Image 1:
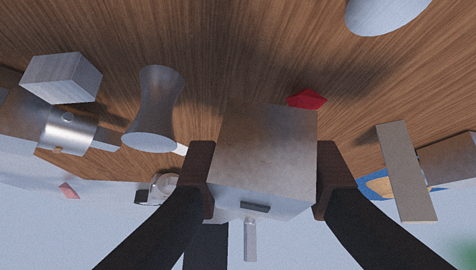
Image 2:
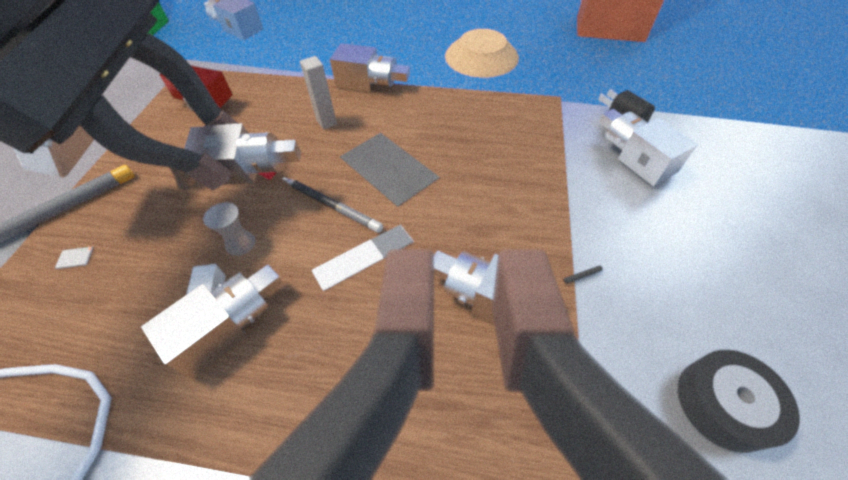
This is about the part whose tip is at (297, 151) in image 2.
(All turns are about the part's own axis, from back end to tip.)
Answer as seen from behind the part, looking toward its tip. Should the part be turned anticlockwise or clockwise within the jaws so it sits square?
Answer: Anticlockwise
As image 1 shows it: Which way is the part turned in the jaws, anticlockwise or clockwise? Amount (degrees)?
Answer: 10 degrees clockwise
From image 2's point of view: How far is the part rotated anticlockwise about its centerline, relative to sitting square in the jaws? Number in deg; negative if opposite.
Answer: +10
